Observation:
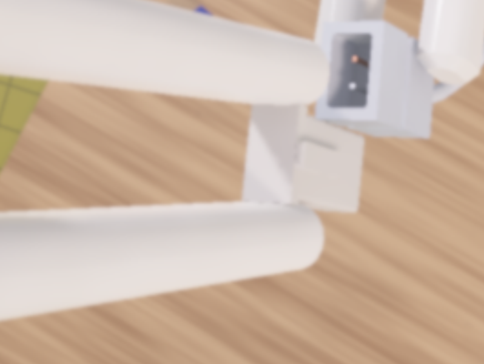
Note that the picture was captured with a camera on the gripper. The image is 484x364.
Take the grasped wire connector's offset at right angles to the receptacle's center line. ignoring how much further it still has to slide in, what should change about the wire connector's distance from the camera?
make it farther

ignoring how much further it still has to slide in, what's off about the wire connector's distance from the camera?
it's too close

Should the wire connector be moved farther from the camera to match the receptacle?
Yes

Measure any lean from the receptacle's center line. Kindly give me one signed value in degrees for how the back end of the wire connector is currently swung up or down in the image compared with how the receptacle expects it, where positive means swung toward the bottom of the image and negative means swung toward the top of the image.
-2°

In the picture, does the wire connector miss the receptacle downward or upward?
It misses downward in the picture.
